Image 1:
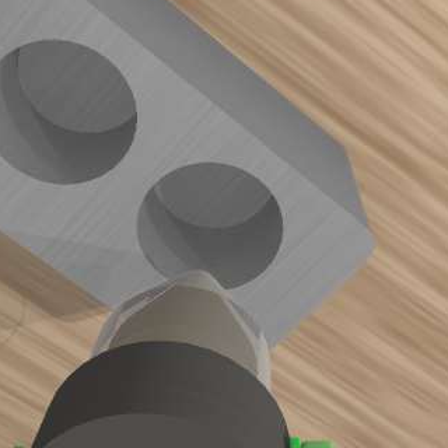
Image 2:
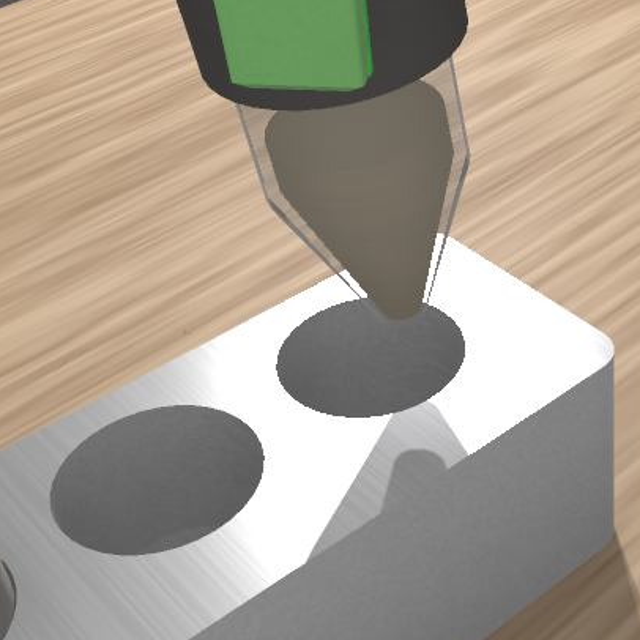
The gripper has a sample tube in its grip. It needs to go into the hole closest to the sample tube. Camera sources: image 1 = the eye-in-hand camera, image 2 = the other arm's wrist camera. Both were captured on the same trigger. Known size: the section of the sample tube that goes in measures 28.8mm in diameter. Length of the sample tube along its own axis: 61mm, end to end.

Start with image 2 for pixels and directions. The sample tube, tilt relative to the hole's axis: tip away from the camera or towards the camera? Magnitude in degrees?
Away, 1°
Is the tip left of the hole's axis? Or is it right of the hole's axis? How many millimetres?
Right, 5.7 mm
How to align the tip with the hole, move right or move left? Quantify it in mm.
Left, 5.7 mm
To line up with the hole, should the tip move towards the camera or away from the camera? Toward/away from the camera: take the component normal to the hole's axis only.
Away
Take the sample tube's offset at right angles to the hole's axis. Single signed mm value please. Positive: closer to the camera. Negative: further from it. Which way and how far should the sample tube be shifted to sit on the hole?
-3.9
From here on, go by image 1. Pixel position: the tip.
[197, 286]
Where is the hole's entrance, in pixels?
[209, 229]
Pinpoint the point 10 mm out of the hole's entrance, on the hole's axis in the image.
[208, 255]
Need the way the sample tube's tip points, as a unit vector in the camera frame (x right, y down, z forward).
[0.04, -0.28, 0.96]
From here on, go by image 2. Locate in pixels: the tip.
[402, 310]
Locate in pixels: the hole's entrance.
[371, 353]
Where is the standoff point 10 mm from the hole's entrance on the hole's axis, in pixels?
[363, 303]
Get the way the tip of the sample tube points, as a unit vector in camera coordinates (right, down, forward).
[0.10, 0.74, 0.67]
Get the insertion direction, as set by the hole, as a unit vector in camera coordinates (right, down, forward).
[0.02, 0.77, 0.64]
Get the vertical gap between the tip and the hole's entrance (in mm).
10.6 mm
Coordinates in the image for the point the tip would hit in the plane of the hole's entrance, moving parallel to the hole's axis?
[409, 364]
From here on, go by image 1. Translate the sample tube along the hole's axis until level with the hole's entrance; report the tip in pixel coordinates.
[200, 257]
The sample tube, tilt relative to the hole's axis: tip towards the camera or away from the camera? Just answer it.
Away
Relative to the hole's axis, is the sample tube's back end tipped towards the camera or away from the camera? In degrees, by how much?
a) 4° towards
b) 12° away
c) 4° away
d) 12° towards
a
